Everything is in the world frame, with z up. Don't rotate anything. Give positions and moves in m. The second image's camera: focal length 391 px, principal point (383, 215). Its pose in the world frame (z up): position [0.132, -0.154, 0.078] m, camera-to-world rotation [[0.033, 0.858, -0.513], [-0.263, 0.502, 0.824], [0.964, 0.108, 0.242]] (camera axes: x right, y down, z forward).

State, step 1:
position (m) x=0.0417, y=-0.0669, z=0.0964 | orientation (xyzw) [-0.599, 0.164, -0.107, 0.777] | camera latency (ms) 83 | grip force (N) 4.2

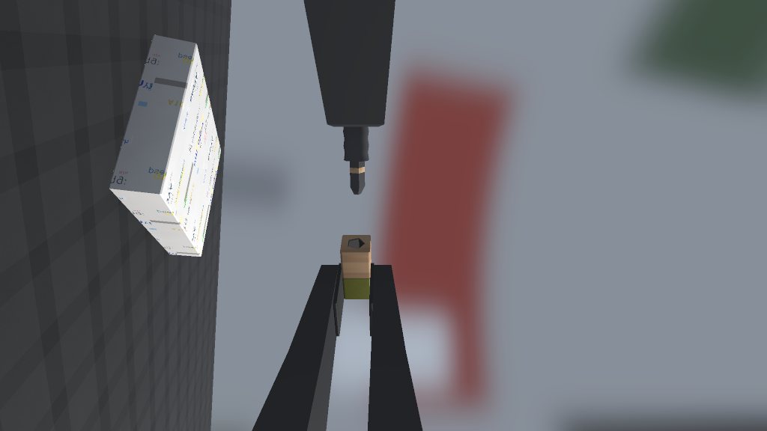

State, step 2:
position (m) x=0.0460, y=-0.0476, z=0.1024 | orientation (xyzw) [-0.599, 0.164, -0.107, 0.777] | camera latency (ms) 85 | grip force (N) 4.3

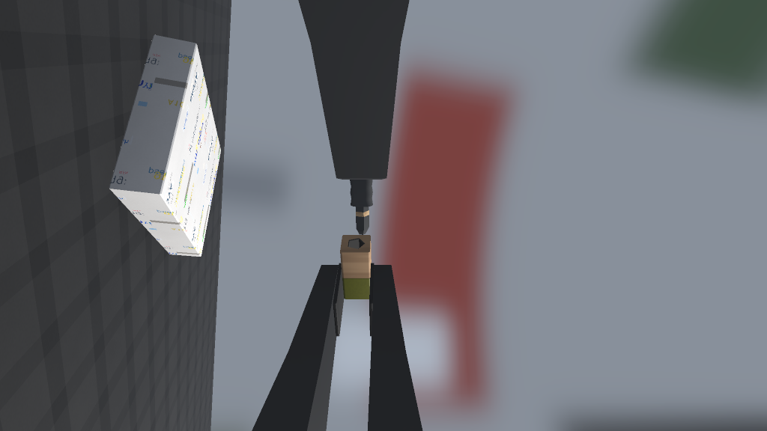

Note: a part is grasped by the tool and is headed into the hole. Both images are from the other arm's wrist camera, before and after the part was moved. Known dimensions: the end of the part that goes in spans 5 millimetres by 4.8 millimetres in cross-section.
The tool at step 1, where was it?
x=0.0417, y=-0.0669, z=0.0964
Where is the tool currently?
x=0.0460, y=-0.0476, z=0.1024
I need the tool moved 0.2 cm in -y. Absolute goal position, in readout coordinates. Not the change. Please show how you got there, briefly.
Now at x=0.0460, y=-0.0476, z=0.1024
Move by x=0.0000, y=-0.0020, z=0.0000
x: 0.0460 + 0.0000 = 0.0460
y: -0.0476 - 0.0020 = -0.0496
z: 0.1024 + 0.0000 = 0.1024
Answer: x=0.0460, y=-0.0496, z=0.1024
